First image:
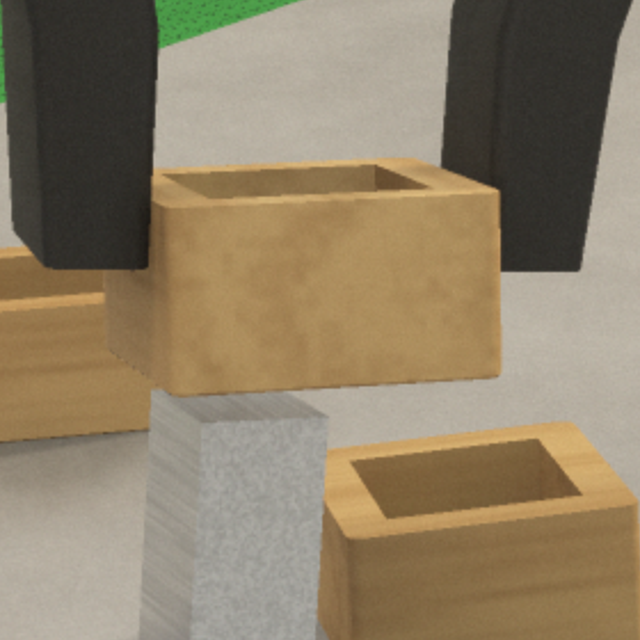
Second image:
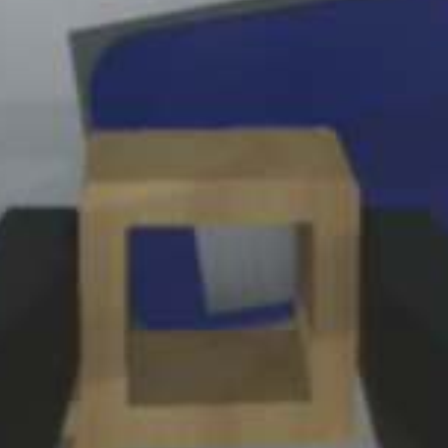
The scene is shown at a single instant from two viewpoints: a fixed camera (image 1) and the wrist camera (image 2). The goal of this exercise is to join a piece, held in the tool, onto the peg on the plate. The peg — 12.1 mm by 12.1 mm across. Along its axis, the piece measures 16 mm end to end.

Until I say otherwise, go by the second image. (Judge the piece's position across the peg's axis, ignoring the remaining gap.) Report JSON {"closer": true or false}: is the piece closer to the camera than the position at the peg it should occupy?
{"closer": true}
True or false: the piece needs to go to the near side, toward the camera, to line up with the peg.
False
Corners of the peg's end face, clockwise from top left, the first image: (151, 389), (275, 384), (328, 416), (202, 423)
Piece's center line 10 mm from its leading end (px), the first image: (296, 250)
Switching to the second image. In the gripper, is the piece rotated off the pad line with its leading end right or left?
Left
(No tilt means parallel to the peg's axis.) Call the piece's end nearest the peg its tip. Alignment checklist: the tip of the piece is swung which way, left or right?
left
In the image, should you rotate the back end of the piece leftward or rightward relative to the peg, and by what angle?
Leftward, 3.1°
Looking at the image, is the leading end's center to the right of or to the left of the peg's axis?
Left
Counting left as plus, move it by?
-5 mm
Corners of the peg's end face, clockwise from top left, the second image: (192, 216), (290, 199), (306, 297), (209, 313)
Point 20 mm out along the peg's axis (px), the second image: (254, 322)
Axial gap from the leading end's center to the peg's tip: 4 mm
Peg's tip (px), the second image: (249, 256)
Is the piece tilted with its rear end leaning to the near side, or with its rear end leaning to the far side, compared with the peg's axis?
Far side
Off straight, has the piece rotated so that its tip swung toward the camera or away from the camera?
Toward the camera
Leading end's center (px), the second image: (212, 249)
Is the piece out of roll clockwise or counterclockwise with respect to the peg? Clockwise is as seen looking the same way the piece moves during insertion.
Clockwise
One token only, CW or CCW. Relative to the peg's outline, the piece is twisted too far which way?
CW
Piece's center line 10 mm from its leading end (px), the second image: (216, 288)
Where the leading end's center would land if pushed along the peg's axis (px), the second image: (212, 237)
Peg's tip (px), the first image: (239, 403)
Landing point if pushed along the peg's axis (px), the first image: (295, 409)
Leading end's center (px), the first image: (298, 362)
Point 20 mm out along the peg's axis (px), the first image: (251, 182)
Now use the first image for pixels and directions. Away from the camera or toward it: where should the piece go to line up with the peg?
Away from it
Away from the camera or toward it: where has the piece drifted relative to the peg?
Toward it
